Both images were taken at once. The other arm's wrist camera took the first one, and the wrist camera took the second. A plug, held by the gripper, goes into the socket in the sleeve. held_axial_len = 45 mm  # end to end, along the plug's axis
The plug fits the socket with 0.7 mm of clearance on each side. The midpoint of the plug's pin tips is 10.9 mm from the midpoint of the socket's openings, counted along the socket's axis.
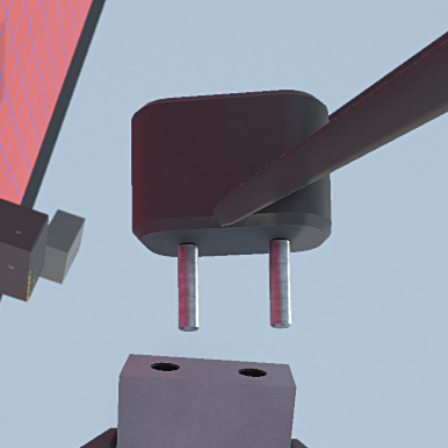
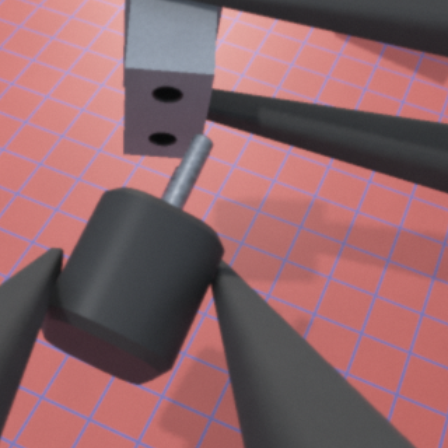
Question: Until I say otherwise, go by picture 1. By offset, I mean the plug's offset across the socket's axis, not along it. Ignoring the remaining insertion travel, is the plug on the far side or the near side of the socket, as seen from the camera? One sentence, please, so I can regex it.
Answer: It is on the near side.
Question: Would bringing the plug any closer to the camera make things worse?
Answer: Yes
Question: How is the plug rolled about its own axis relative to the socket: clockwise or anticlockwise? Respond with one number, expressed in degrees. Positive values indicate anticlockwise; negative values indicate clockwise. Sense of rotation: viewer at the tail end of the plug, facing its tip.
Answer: -8
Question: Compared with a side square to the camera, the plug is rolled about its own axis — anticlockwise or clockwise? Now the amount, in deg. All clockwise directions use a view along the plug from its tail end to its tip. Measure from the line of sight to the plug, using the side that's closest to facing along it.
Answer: 7° clockwise
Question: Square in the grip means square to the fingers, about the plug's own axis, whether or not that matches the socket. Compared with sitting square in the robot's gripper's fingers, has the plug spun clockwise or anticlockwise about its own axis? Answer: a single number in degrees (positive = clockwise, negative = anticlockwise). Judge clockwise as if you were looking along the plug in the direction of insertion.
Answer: 7
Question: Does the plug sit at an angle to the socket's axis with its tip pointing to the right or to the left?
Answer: Right
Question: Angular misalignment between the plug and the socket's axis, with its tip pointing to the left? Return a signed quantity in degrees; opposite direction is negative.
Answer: -5
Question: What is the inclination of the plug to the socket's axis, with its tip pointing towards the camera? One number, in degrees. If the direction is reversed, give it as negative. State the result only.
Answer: 21
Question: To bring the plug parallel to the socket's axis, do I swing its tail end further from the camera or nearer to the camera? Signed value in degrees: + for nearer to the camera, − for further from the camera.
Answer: 21
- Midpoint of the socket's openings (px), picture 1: (208, 369)
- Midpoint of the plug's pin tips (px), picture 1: (234, 328)
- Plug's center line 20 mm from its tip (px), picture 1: (232, 232)
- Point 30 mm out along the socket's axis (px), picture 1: (218, 229)
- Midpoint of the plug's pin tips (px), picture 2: (194, 155)
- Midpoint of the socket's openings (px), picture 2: (164, 118)
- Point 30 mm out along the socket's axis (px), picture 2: (156, 248)
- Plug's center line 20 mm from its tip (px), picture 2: (153, 240)
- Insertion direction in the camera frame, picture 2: [0.05, -0.90, 0.44]
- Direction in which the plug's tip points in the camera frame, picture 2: [0.41, -0.84, 0.35]
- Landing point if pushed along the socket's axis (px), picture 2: (196, 109)
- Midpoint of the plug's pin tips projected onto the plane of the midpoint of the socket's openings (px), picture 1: (230, 379)
